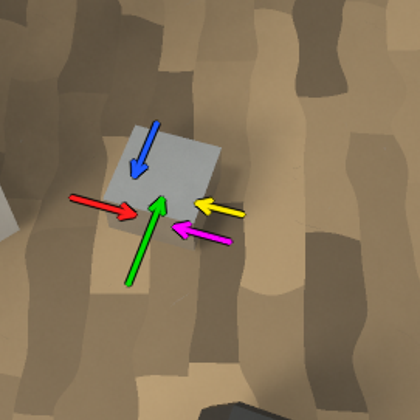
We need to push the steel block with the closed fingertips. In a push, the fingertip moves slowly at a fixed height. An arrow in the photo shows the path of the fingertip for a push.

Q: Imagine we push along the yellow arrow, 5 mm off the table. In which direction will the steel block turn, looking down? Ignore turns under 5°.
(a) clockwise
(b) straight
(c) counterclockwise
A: b
